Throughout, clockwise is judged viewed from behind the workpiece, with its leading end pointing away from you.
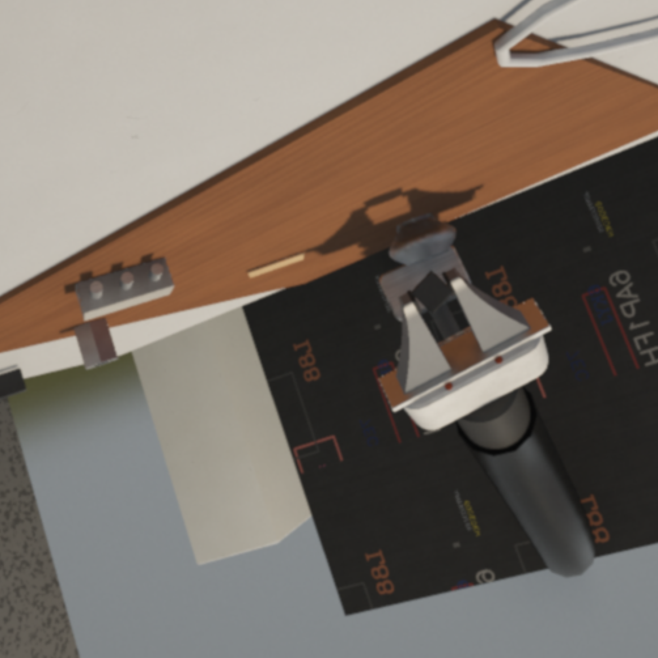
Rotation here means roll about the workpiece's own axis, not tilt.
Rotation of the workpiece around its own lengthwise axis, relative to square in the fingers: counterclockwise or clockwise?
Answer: Clockwise
